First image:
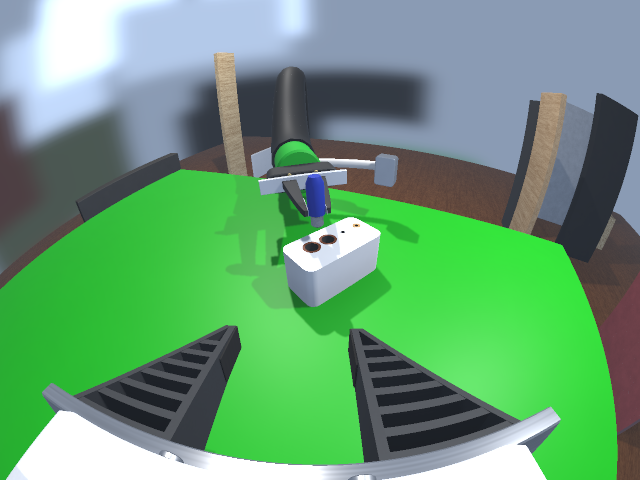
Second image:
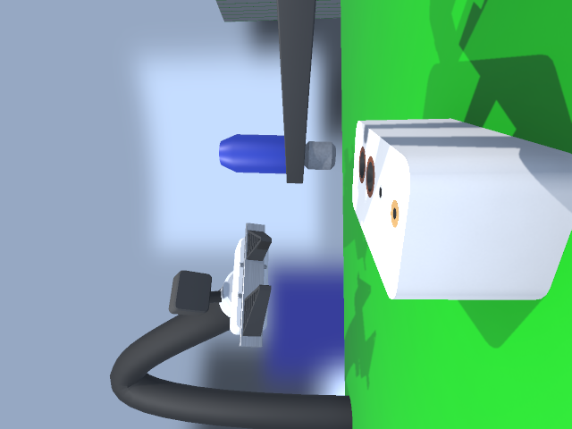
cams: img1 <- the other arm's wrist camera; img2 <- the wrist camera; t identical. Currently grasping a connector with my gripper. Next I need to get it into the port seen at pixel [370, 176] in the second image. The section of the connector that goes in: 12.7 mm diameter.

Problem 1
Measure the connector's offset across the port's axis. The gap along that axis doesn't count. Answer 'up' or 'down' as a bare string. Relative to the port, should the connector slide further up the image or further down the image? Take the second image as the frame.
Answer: down
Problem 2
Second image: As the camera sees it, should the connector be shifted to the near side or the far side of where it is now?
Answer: the near side
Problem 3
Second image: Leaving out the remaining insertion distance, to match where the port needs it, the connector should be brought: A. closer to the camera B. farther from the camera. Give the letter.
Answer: A
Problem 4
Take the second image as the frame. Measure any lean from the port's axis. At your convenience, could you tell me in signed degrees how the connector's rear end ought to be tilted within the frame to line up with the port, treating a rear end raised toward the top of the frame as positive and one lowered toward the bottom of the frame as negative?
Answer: -2°
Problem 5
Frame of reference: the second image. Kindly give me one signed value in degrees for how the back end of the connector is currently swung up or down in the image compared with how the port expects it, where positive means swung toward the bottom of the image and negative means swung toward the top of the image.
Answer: -2°
